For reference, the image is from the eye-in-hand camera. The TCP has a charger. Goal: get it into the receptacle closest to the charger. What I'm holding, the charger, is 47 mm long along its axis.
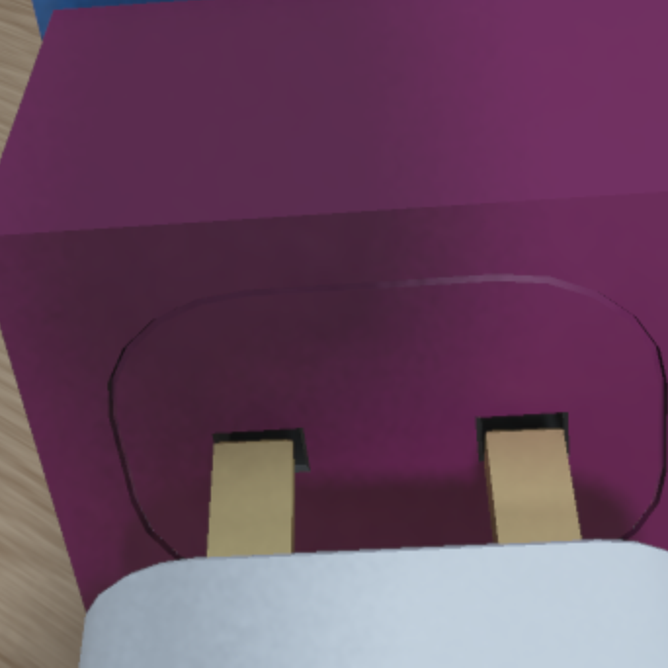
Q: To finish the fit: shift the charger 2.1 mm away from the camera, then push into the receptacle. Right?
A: Not yet. Tilt the charger's rear end 2.8 degrees left and 3.9 degrees toward the camera, pivoting on its tip. Twist it 4.8 degrees counterclockwise, as seen from its rear end. Then make that move, and push it straight in.
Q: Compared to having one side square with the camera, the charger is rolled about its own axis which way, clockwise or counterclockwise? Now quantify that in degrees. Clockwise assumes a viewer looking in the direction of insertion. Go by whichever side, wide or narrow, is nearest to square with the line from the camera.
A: clockwise, 1.7 degrees
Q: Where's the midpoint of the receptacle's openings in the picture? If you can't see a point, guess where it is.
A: (391, 444)
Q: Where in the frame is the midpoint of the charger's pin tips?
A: (389, 447)
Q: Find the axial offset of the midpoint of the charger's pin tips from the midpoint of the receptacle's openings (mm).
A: 2.0 mm
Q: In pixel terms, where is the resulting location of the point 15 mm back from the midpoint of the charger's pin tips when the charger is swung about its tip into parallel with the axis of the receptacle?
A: (388, 612)
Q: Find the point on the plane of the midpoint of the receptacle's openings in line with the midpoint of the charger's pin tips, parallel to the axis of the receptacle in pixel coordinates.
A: (389, 427)
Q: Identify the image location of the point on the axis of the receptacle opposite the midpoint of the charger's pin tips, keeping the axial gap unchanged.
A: (391, 464)
